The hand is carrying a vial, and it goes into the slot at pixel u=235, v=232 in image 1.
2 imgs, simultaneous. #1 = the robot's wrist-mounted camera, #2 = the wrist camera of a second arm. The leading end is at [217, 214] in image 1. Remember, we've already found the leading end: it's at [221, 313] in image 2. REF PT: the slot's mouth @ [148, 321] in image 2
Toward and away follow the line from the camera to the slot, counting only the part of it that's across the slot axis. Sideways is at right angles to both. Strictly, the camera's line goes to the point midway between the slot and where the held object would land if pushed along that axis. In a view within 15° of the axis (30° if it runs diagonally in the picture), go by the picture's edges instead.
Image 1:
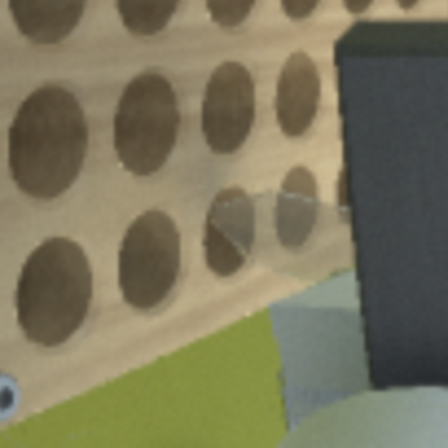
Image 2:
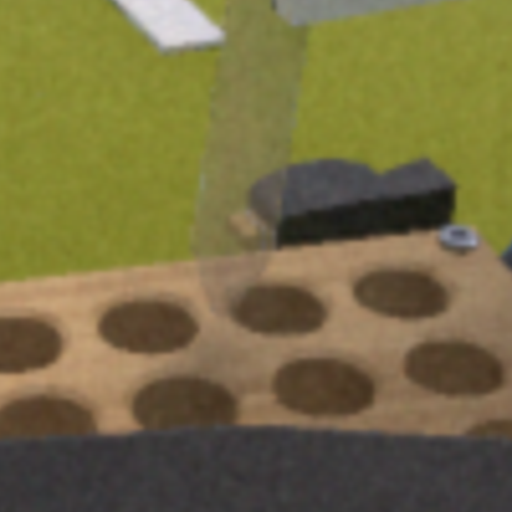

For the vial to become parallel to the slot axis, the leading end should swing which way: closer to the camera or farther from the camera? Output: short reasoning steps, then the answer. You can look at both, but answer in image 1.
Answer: If it were straight, the vial would be seen about 54° from end-on
It's seen about 49° from end-on
Its back end leans 54 - 49 = 5° closer to the camera, so its leading end points farther from the camera
So: closer
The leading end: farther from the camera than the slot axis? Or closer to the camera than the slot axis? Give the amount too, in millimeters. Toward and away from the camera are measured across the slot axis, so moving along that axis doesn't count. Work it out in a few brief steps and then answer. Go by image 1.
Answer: Image 1: leading end at [217, 214], slot at [235, 232]
Image 2: leading end at [221, 313], slot at [148, 321]
Let g be the gap along the axis, d the offset away from image 1's camera, and s the offset downward in image 1
s ≈ -2.3 mm
In image 1 it looks -3.3 mm out along the axis: 0.82 g + 0.57 d = -3.3
In image 2 it looks 10.9 mm across the axis (right is positive): -1.0 d + 0.05 s = 10.9
Solving: g = 3.6 mm, d = -11.0 mm
So: 11.0 mm closer
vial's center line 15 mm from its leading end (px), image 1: [291, 235]
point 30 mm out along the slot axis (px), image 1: [394, 264]
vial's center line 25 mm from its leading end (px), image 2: [244, 163]
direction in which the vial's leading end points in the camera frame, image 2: [-0.14, 0.93, 0.34]
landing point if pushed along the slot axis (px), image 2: [220, 333]
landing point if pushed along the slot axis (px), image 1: [199, 210]
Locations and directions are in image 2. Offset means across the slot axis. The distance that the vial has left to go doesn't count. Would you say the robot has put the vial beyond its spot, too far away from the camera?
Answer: No
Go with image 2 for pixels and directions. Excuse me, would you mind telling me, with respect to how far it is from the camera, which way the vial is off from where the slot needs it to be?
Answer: Too near the camera
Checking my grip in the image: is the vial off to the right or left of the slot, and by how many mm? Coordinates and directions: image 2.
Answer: Right, 10.9 mm
